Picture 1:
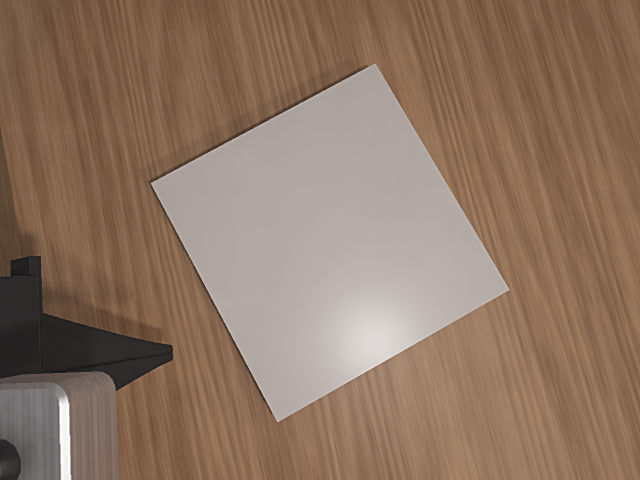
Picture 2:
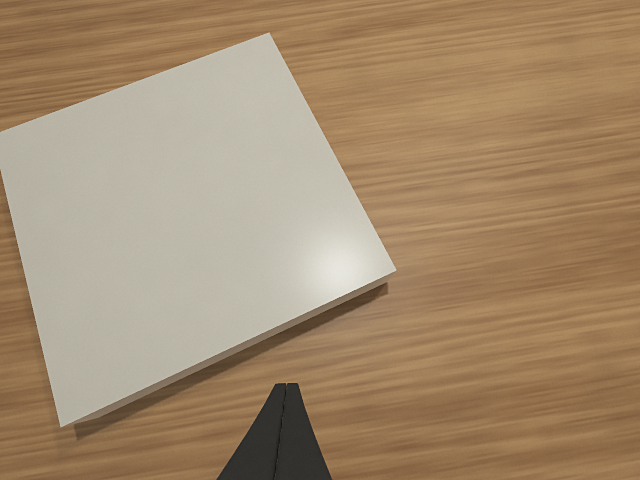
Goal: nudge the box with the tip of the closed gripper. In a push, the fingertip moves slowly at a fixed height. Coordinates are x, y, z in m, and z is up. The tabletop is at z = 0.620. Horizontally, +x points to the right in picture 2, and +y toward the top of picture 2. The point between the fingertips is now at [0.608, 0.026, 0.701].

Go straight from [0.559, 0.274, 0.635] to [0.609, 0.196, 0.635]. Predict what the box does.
It slides, and turns clockwise by about 25° (seen from above).
